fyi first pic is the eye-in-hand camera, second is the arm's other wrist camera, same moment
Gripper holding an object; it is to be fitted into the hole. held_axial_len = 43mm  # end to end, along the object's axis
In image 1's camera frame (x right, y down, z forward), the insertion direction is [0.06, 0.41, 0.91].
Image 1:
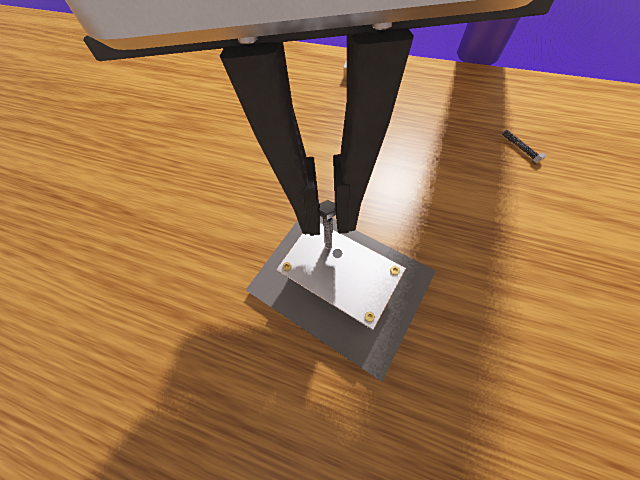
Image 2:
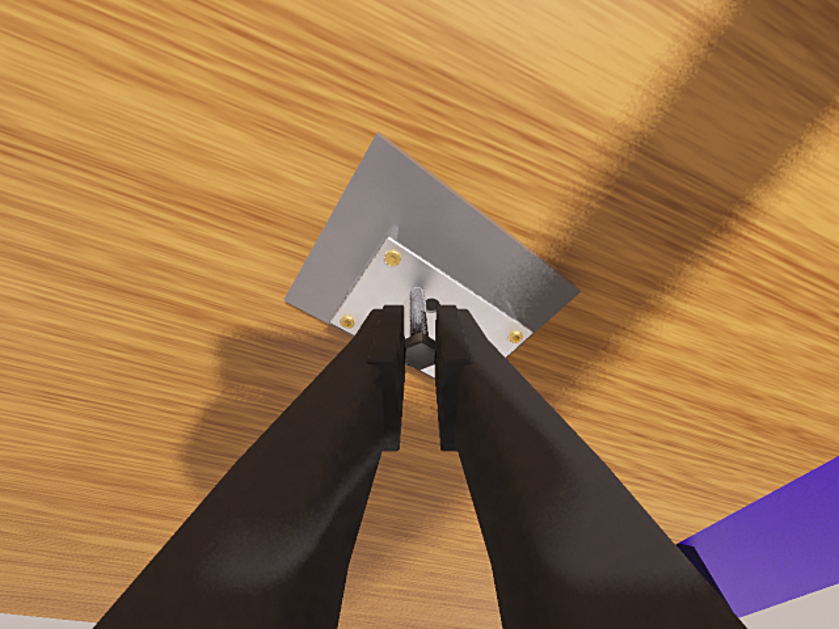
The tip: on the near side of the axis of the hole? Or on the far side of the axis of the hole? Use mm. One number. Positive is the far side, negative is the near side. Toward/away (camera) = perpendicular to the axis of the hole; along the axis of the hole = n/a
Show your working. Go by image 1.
Image 1: tip at (328, 245), hole at (337, 253)
Image 2: tip at (417, 293), hole at (431, 305)
Let g be the gap along the axis, d the offset away from image 1's camera, and s the offset to the right in image 1
s ≈ -5.8 mm
In image 1 it looks 5.3 mm out along the axis: 0.38 g + 0.92 d + 0.04 s = 5.3
In image 2 it looks -5.2 mm out along the axis: 0.53 g - 0.85 d + 0.08 s = -5.2
Solving: g = 0.4 mm, d = 5.8 mm
Final answer: 5.8
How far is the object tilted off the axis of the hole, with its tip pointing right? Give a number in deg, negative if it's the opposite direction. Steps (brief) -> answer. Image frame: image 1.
Tip at (328, 245)
30 mm back along its center line: (327, 220)
If it were straight, that would be at (326, 225)
The difference has a component of 1.1 px right
At about 1.7 px/mm, that's 1.1 / 1.7 = 0.6 mm
Its back end leans asin(0.6 / 30) = 1° that way, so its tip points left
Final answer: -1
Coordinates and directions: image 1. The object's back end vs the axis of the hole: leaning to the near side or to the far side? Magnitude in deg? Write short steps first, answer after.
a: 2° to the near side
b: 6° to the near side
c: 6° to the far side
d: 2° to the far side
If it were straight, the object would be seen about 24° from end-on
It's seen about 30° from end-on
Its back end leans 30 - 24 = 6° to the far side, so its tip points to the near side
Final answer: c
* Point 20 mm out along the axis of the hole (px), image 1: (337, 241)
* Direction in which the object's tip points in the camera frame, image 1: [0.05, 0.49, 0.87]
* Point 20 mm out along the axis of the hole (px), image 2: (433, 335)
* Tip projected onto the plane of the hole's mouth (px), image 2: (417, 292)
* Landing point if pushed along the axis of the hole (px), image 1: (328, 246)
